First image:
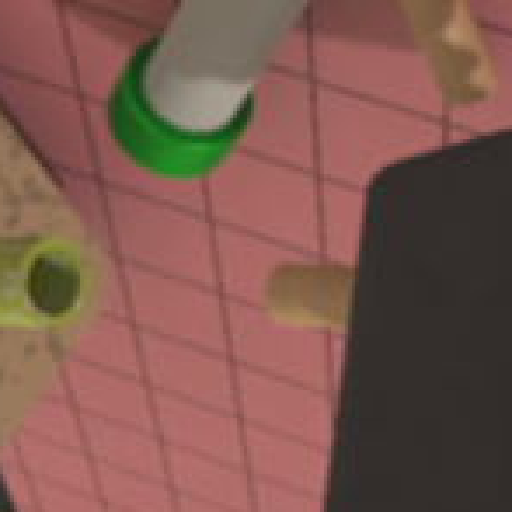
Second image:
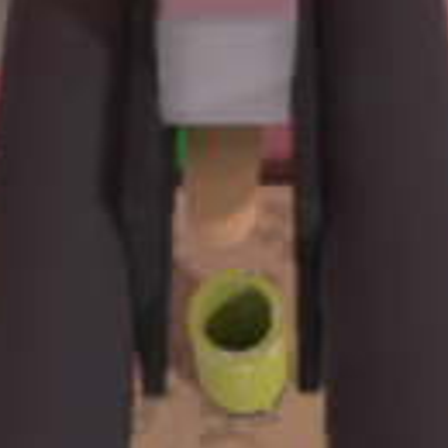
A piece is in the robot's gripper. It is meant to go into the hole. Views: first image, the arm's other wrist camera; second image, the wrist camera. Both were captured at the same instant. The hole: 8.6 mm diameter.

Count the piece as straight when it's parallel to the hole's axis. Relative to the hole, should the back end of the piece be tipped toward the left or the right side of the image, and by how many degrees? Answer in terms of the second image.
Toward the left side, 3 degrees
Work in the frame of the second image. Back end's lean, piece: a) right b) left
a
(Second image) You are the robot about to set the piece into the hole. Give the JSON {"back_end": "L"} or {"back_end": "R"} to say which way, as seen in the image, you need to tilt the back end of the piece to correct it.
{"back_end": "L"}
